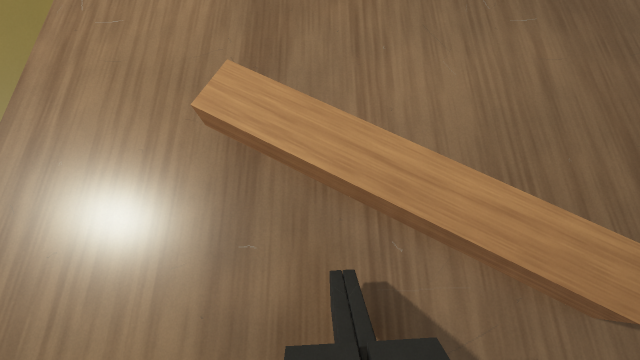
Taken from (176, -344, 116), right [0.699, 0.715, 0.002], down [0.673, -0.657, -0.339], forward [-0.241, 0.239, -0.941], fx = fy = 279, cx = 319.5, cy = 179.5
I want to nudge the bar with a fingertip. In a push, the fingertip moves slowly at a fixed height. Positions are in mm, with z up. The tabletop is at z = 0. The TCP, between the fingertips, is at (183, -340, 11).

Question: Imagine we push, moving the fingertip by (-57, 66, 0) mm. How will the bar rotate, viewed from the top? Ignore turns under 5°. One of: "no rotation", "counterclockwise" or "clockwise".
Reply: clockwise

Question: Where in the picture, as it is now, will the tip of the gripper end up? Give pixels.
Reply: (353, 84)

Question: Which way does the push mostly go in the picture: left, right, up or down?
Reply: up

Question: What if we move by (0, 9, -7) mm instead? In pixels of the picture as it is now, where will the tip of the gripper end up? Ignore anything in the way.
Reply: (357, 270)

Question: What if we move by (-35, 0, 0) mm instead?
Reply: (275, 216)
